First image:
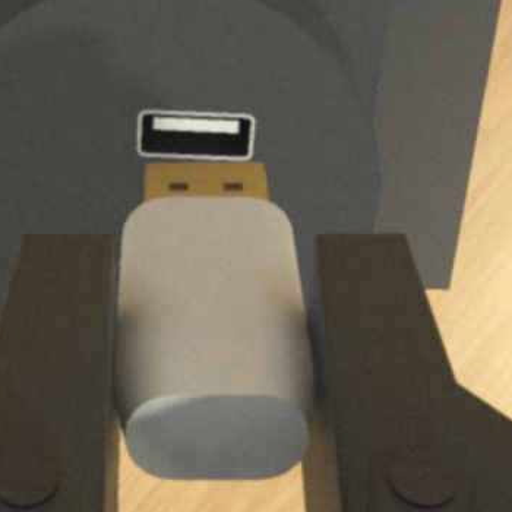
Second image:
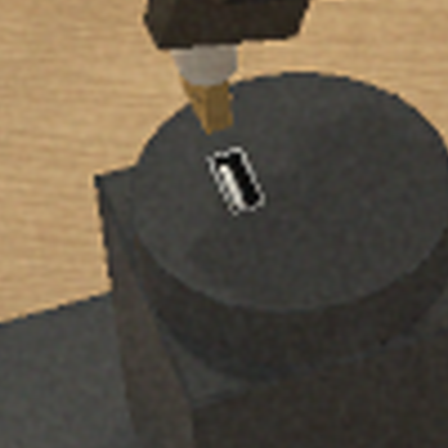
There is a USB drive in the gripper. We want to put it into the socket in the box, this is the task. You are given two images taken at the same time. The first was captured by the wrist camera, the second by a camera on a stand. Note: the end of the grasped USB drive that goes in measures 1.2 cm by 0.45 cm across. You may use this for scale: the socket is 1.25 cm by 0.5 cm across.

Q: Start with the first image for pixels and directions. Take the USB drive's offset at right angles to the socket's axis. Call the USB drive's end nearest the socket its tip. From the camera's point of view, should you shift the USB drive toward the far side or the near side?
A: The far side
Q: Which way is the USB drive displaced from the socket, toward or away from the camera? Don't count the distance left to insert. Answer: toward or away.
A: toward
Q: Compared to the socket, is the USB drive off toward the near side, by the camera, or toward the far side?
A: Toward the near side, 3.4 mm.
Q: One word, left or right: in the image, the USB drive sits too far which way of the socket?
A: right
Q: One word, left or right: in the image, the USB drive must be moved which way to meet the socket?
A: left
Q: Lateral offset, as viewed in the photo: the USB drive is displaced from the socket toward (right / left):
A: Right
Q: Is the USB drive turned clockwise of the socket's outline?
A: No.
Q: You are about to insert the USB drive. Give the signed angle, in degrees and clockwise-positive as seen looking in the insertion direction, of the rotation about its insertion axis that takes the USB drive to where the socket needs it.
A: +3°
